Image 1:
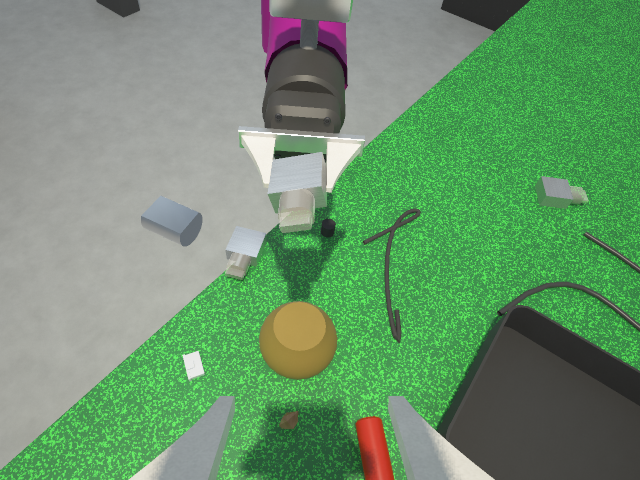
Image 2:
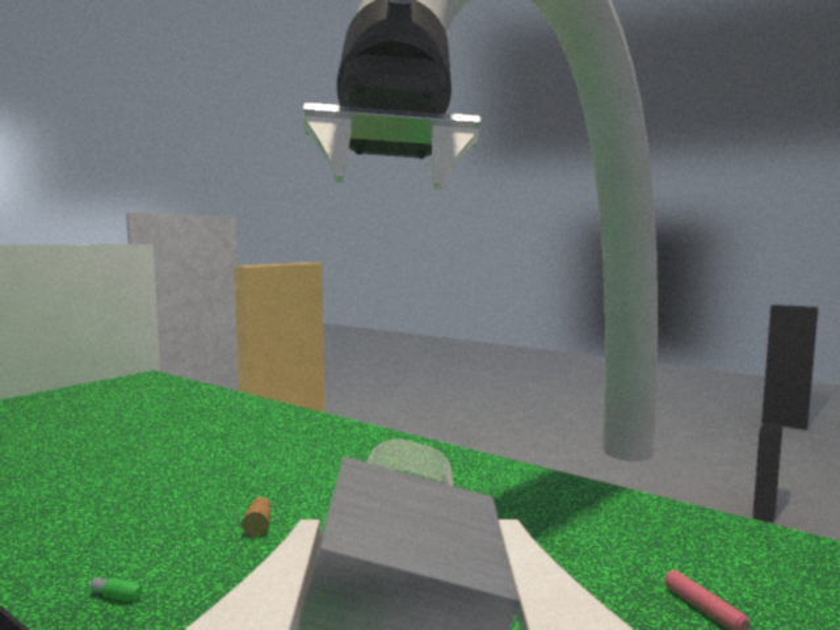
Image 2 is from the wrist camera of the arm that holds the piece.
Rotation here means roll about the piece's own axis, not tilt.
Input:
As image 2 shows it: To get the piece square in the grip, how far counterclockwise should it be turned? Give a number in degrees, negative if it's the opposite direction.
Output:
17
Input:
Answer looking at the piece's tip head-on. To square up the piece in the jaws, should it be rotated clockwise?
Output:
Yes
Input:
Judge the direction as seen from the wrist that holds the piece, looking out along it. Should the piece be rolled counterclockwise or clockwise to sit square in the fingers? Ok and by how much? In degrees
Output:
17 degrees counterclockwise
